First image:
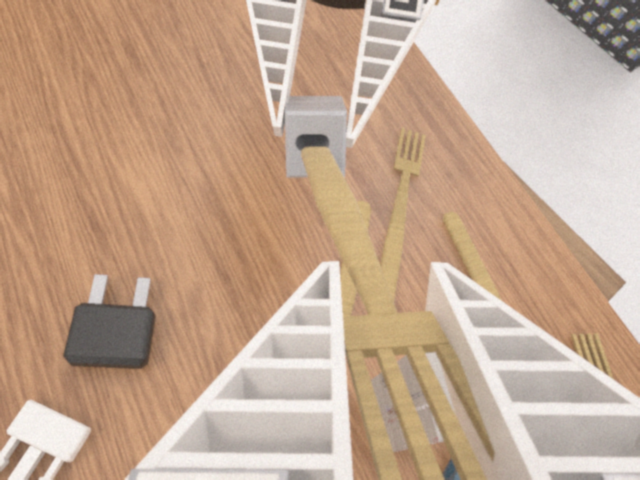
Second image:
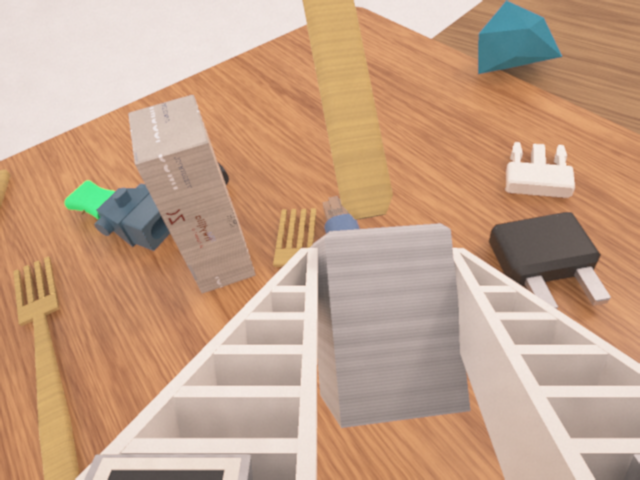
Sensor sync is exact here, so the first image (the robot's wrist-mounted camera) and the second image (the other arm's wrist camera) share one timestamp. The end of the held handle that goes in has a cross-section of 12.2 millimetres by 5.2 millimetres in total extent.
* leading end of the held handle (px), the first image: x=314, y=150
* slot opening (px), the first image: x=312, y=142
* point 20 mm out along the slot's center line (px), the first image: x=312, y=156
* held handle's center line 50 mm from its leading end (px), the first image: x=332, y=192
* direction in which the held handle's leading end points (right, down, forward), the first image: [-0.12, -0.43, 0.89]
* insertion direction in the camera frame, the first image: [-0.02, -0.44, 0.90]
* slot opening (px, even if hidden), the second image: x=378, y=233
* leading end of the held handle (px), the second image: x=370, y=216
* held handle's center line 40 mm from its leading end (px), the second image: x=337, y=49
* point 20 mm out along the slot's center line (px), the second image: x=370, y=145
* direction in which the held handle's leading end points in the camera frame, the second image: [0.18, 0.98, -0.07]
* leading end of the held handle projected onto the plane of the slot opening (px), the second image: x=372, y=234
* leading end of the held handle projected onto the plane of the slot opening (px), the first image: x=314, y=148
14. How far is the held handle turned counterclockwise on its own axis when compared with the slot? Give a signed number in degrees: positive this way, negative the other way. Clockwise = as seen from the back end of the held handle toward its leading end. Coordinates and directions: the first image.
0
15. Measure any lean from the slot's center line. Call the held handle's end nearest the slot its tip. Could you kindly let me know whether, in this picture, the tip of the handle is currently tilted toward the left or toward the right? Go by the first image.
The tip is tilted toward the left.
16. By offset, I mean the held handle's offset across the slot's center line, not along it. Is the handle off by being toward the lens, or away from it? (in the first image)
Away from the lens, 2.2 mm.
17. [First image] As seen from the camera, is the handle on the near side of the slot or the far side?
far
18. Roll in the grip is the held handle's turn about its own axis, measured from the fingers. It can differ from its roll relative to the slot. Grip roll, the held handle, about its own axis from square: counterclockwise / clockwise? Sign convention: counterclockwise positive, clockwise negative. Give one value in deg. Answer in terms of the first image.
0
